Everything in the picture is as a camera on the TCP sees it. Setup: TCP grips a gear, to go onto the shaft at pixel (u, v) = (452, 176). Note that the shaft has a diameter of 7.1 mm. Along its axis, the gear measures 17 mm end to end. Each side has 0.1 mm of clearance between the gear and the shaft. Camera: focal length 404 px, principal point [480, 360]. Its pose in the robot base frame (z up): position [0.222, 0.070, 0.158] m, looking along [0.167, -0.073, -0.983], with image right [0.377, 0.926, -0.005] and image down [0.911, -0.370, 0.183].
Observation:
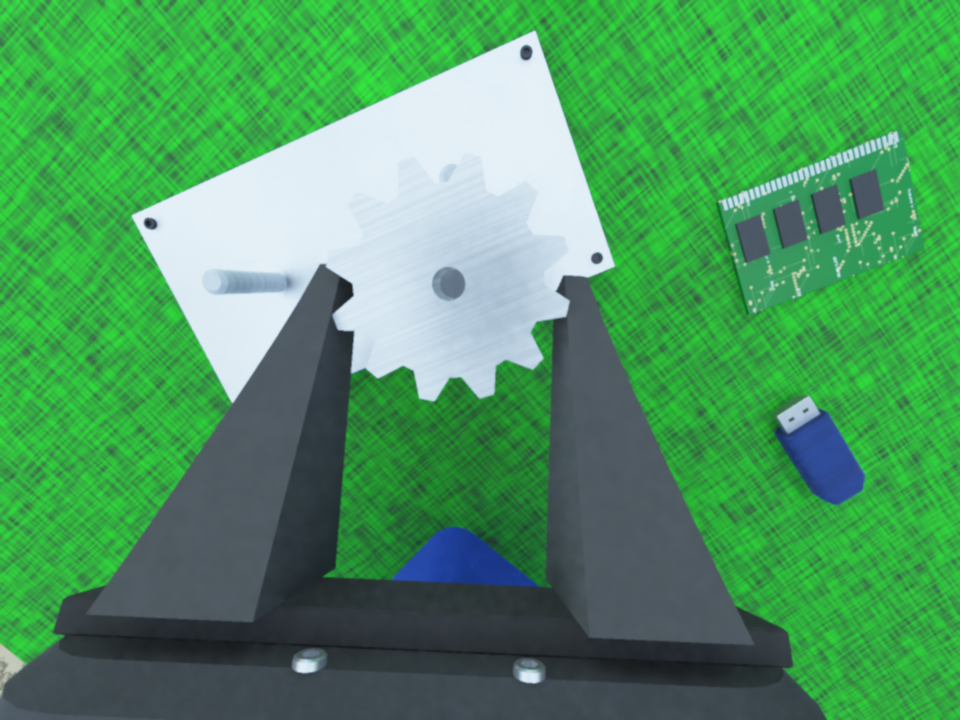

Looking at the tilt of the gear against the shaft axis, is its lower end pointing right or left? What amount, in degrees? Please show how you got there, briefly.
Lower end at [454, 284]
10 mm back along its center line: [451, 284]
If it were straight, that would be at [451, 283]
The difference has a component of 0.0 px right
At about 4.23 px/mm, that's 0.0 / 4.23 = 0.0 mm
Its rear end leans asin(0.0 / 10) = 0° that way
Final answer: 0 degrees
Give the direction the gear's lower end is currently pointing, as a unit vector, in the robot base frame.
[0.00, 0.00, -1.00]
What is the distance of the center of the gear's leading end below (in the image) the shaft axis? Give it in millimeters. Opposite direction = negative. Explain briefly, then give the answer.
Lower end at [454, 284], shaft at [452, 176]
Gap along the axis ≈ 4.4 mm
Pushed straight on, it lands at [455, 284]
Its miss has a component of 107.1 px down in the image
Scale that way ≈ 3.93 px/mm
Offset = 107.1 / 3.93 = 27.3 mm
Final answer: 27.3
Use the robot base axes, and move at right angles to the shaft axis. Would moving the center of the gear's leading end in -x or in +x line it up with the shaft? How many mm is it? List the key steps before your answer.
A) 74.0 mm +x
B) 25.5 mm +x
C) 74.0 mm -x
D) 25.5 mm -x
Move right ≈ -0.4 mm, along [0.38, 0.93, 0.00]
Move down in the image ≈ -27.3 mm, along [0.93, -0.38, 0.00]
x: -0.4 × 0.38 + -27.3 × 0.93 = -25.5 mm
Final answer: D
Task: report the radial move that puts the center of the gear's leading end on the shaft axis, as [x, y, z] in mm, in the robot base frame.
[-25.4, 9.9, 0.0]
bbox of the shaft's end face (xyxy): [443, 167, 461, 186]
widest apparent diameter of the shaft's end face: 20 px
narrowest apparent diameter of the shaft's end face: 18 px
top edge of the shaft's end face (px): [452, 167]
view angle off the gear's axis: 4 degrees
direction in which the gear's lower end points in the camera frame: [0.00, -0.18, 0.98]
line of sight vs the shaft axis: 14 degrees
